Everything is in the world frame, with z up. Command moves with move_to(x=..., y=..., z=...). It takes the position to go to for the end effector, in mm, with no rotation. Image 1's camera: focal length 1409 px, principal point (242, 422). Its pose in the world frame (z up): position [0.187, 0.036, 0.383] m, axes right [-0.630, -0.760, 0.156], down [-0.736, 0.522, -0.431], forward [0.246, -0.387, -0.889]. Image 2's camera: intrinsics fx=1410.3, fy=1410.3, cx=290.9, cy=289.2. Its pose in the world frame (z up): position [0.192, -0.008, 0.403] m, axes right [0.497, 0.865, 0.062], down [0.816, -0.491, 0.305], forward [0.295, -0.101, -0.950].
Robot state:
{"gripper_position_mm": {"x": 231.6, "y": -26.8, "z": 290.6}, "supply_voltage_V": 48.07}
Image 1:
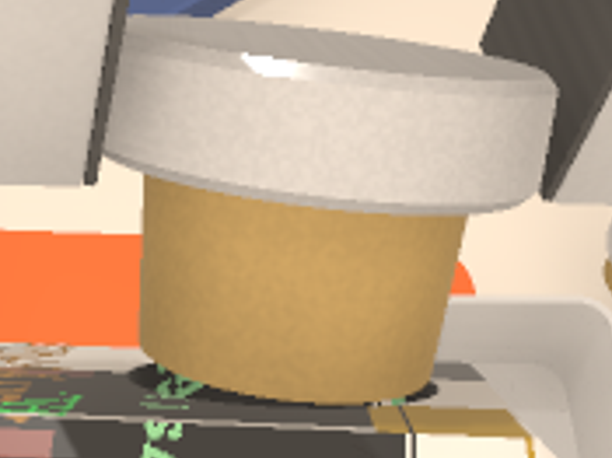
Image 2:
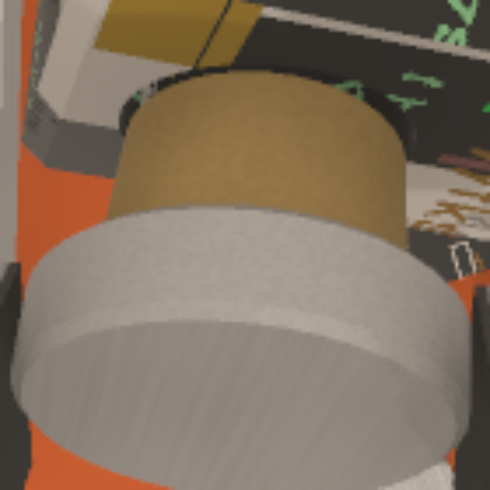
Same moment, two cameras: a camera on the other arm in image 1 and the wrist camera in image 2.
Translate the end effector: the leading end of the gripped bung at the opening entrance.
move_to(x=230.2, y=-25.7, z=289.2)
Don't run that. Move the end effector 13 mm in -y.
move_to(x=231.6, y=-39.8, z=290.6)
